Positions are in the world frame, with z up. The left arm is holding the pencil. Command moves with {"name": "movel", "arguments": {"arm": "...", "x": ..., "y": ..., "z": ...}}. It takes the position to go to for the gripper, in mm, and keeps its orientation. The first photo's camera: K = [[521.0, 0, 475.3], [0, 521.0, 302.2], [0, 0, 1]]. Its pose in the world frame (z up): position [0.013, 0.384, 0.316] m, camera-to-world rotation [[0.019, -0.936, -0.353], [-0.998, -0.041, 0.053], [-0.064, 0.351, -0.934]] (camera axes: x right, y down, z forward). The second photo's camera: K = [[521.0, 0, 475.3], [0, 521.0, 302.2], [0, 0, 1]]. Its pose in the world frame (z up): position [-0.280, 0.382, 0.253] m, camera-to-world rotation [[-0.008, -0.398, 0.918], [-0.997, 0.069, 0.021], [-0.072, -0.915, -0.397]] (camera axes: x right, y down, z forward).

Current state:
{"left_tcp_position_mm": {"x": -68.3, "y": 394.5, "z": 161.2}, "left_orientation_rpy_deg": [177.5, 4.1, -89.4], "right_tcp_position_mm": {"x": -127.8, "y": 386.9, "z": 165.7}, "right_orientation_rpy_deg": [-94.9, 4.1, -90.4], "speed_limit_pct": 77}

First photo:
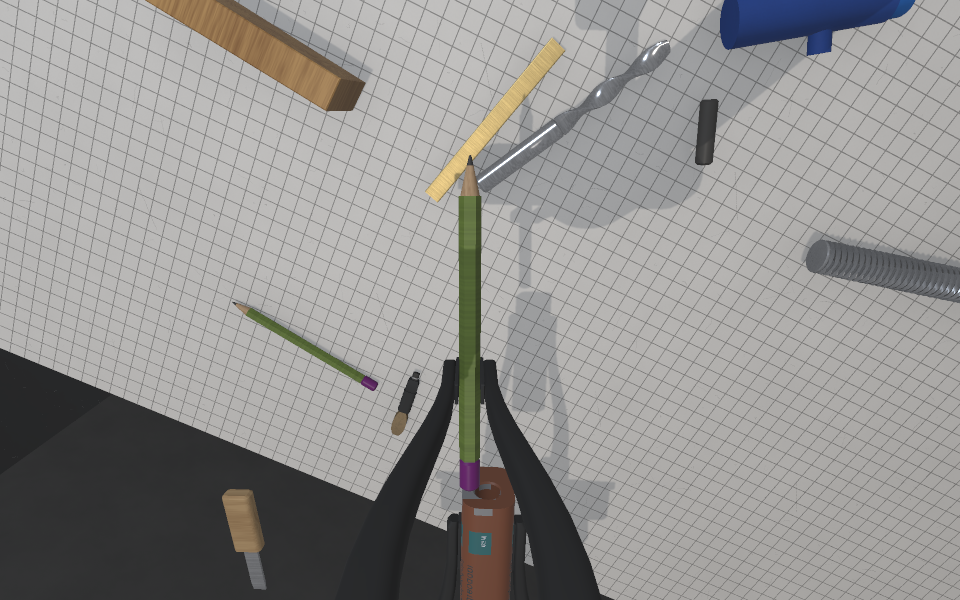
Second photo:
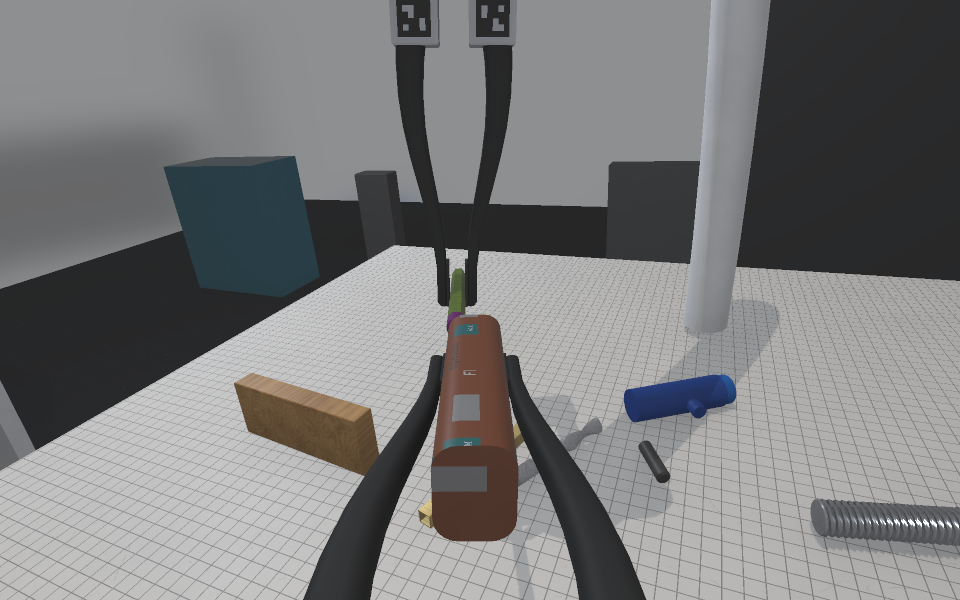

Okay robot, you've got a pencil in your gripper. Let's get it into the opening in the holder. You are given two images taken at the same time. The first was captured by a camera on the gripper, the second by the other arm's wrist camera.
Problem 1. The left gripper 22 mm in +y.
{"name": "movel", "arguments": {"arm": "left", "x": -68.3, "y": 416.5, "z": 161.2}}
